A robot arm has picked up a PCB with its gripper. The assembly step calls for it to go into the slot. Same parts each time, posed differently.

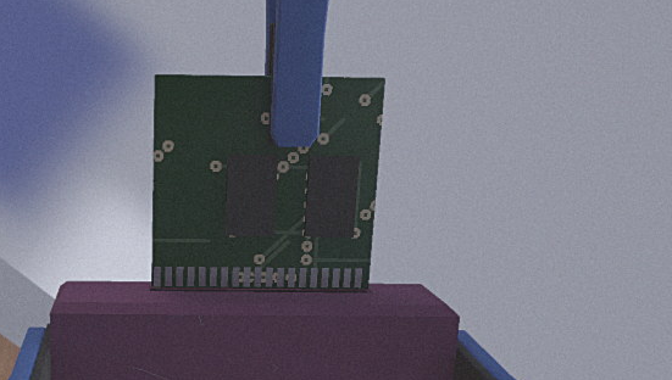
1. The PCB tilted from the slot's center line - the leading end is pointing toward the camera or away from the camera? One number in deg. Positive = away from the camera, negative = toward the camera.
0

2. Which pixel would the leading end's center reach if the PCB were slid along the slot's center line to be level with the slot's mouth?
(259, 289)

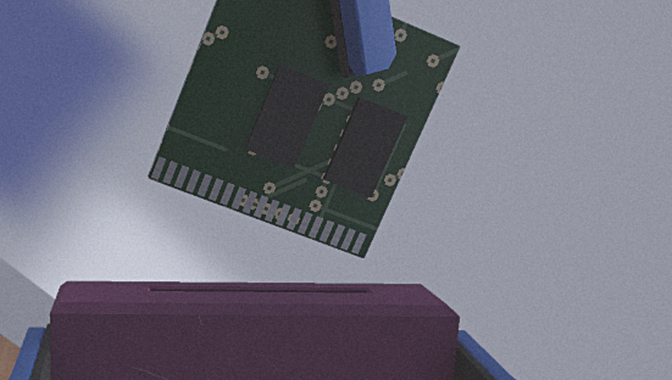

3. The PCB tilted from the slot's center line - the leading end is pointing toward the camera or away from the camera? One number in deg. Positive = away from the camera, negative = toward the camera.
-5

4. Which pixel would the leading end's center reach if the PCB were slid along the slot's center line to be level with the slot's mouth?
(253, 303)

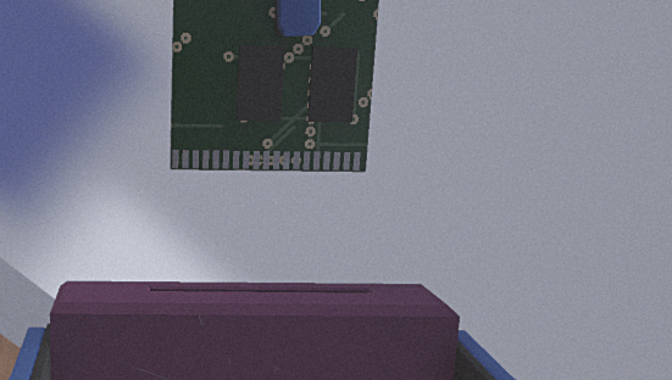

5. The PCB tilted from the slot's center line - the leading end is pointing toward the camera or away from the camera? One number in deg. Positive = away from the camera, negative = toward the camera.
0

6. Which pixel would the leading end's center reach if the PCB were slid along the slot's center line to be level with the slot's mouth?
(263, 262)

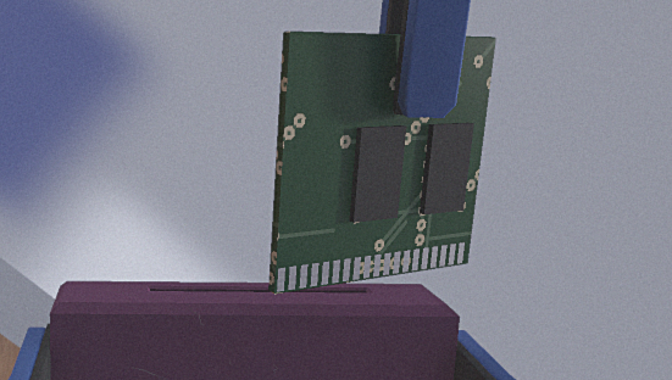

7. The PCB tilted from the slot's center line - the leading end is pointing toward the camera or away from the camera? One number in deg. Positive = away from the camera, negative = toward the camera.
1

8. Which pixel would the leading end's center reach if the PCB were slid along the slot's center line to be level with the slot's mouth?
(371, 317)

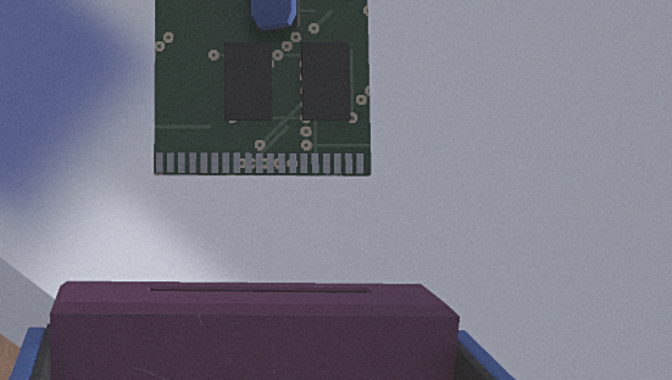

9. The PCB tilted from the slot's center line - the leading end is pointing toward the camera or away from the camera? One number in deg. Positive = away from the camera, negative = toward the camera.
-16

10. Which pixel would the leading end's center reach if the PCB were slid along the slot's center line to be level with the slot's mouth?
(256, 281)

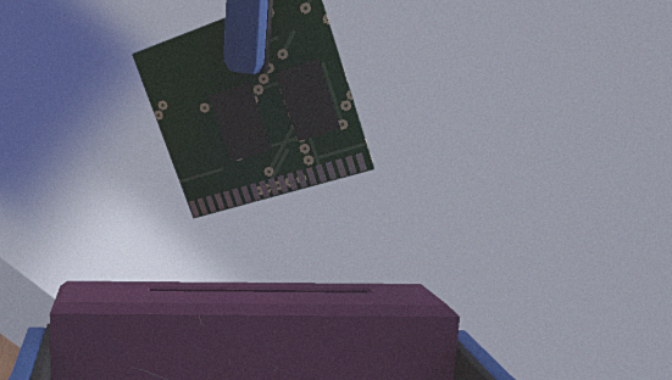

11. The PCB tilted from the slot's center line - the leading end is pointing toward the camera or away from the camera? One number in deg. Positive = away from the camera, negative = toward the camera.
5

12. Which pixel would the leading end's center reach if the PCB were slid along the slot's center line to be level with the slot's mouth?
(276, 256)
